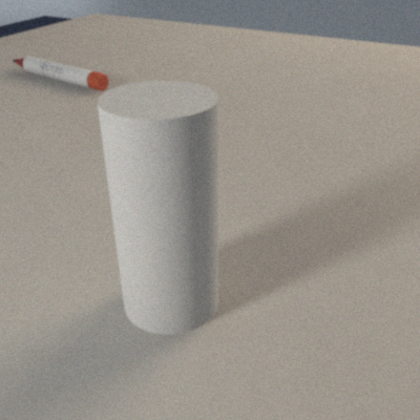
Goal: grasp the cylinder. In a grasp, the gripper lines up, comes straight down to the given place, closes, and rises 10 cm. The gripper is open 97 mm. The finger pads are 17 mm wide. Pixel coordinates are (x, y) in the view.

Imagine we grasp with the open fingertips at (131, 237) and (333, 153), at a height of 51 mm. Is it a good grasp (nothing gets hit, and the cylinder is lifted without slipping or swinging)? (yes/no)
no
